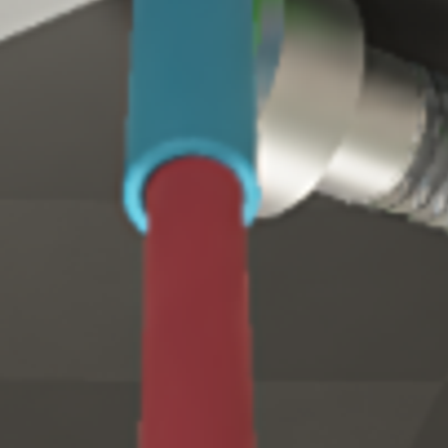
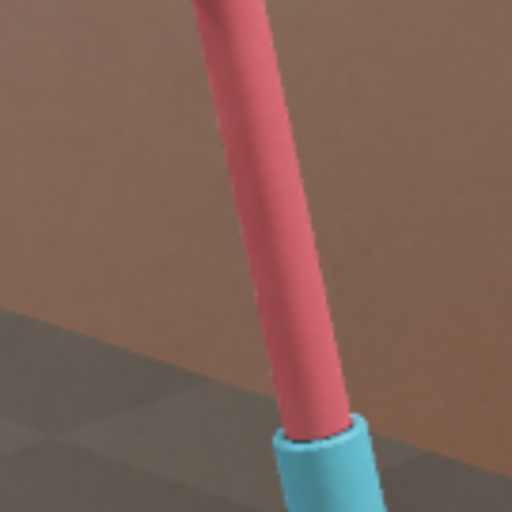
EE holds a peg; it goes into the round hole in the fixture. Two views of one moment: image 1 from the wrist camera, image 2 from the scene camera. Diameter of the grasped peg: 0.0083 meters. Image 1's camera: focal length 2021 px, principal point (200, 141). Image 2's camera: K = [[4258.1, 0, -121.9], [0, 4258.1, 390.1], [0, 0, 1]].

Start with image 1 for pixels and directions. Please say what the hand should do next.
It's lined up and straight, so push it straight in.
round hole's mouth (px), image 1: (192, 197)
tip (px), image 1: (195, 197)
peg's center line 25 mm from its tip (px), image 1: (196, 398)
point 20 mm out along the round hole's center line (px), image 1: (191, 354)
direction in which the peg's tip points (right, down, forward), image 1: [-0.01, -0.58, 0.81]
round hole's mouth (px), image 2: (318, 428)
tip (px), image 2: (317, 426)
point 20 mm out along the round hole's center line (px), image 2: (285, 276)
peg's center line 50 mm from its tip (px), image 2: (235, 38)
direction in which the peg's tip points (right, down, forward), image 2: [0.23, 0.93, 0.30]
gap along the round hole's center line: 0.2 mm
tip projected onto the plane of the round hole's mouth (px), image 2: (318, 428)
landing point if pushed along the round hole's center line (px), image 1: (195, 195)
